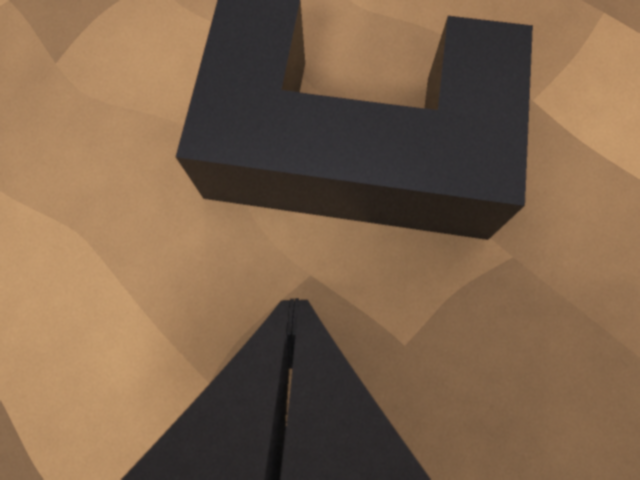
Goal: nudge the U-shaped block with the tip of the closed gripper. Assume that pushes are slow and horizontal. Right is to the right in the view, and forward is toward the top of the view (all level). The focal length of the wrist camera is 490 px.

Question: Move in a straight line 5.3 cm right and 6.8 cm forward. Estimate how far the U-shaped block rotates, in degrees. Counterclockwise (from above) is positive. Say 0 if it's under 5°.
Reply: 36
